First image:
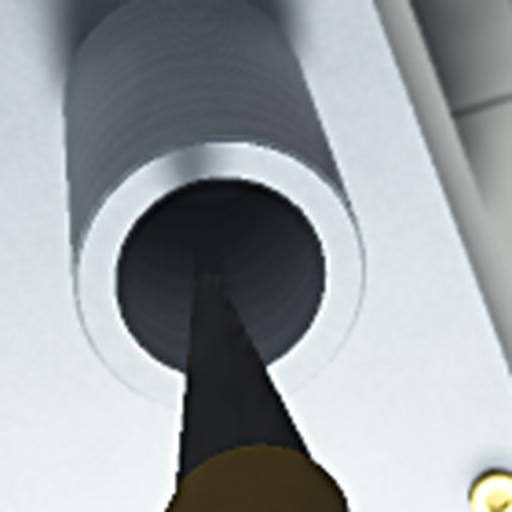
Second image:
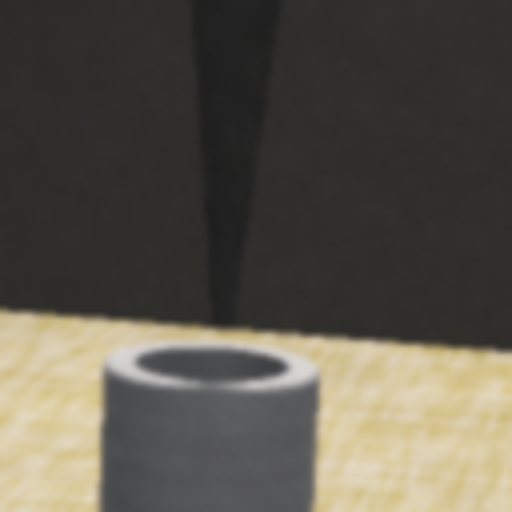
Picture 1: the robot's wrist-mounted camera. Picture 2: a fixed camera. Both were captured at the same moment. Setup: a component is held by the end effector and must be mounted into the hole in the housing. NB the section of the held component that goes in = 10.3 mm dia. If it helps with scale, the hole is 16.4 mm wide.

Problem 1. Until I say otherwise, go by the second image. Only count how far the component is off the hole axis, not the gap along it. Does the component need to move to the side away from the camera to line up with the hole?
Yes
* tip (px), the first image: [207, 284]
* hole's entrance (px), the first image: [221, 278]
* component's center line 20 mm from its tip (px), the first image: [229, 397]
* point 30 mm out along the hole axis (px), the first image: [254, 443]
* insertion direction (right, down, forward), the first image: [-0.12, -0.16, 0.98]
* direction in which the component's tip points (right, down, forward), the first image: [-0.13, -0.18, 0.97]
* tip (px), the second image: [222, 329]
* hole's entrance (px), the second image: [211, 364]
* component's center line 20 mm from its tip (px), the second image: [230, 140]
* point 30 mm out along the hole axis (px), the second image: [222, 82]
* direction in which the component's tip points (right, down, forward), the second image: [-0.03, 0.99, 0.12]
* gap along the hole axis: 4 mm
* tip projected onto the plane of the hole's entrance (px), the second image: [221, 367]
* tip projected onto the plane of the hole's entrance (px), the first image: [203, 265]
